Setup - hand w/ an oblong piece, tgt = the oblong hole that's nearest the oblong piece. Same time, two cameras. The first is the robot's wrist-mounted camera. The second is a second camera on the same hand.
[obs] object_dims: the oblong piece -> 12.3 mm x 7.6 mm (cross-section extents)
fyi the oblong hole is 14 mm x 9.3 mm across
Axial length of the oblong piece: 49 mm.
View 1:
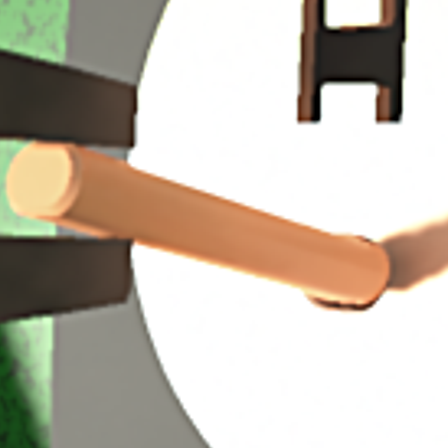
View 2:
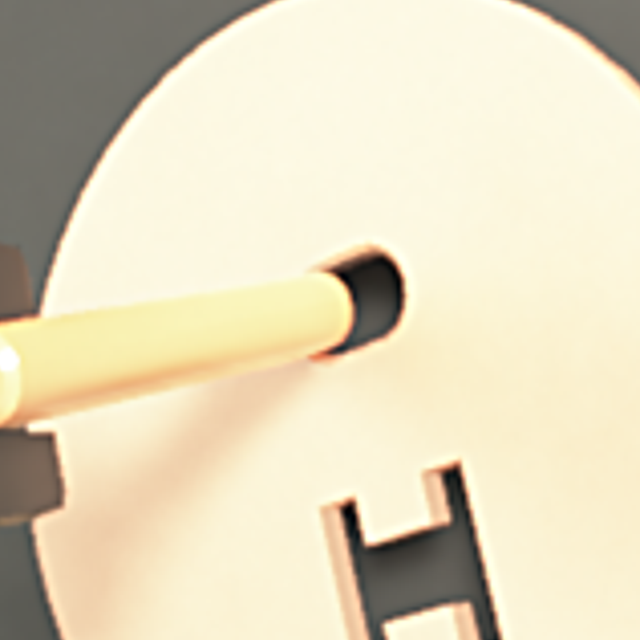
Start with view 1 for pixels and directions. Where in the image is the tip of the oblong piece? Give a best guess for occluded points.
(355, 273)
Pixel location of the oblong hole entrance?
(340, 272)
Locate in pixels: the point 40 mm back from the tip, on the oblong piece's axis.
(108, 198)
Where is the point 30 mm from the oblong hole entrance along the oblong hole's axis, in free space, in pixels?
(167, 274)
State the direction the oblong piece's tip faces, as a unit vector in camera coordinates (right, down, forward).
[0.57, 0.28, 0.78]
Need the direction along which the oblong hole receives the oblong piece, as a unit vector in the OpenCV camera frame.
[0.55, 0.08, 0.83]
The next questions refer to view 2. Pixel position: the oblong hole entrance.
(347, 304)
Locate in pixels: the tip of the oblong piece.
(305, 317)
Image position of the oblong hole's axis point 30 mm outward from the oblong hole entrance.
(135, 279)
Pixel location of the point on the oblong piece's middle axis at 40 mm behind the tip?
(37, 371)
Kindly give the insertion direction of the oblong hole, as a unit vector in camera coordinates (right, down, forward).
[0.55, 0.08, 0.83]
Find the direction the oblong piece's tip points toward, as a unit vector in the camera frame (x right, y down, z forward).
[0.47, -0.10, 0.88]
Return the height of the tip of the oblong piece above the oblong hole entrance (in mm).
2.0 mm
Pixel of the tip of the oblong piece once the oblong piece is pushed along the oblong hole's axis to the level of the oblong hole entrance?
(318, 318)
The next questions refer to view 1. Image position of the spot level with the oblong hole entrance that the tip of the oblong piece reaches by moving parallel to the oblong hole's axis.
(365, 273)
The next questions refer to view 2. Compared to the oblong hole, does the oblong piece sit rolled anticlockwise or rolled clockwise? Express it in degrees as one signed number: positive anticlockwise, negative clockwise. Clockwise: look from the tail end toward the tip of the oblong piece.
0
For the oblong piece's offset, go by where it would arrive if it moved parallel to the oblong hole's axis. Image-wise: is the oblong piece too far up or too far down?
Too far down
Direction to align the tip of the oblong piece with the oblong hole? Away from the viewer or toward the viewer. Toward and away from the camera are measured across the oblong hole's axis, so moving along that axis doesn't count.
Toward
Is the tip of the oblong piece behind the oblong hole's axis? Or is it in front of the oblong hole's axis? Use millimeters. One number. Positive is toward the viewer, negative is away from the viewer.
-3.6
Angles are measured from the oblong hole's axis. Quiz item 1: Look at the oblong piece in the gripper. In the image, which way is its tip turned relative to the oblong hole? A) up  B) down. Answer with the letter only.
A
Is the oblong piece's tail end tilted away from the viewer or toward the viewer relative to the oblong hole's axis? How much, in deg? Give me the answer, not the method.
Toward, 7°
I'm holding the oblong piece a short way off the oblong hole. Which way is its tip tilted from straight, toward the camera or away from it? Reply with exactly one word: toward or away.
away
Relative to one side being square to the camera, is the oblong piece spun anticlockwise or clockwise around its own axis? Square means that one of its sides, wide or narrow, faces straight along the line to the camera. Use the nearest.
Anticlockwise
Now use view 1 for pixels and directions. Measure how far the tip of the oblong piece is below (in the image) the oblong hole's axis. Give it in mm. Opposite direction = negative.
0.1
